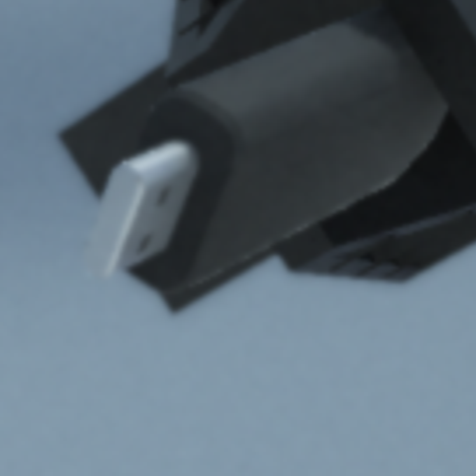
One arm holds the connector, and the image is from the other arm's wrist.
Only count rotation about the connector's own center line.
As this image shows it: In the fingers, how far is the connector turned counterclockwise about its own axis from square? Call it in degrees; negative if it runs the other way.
32

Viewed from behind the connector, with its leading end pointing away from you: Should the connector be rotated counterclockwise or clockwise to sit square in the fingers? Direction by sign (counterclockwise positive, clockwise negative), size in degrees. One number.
32

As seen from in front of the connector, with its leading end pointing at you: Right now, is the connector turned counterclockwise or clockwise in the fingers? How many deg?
32 deg counterclockwise

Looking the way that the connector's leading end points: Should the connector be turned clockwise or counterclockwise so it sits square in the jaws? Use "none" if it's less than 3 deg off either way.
Counterclockwise
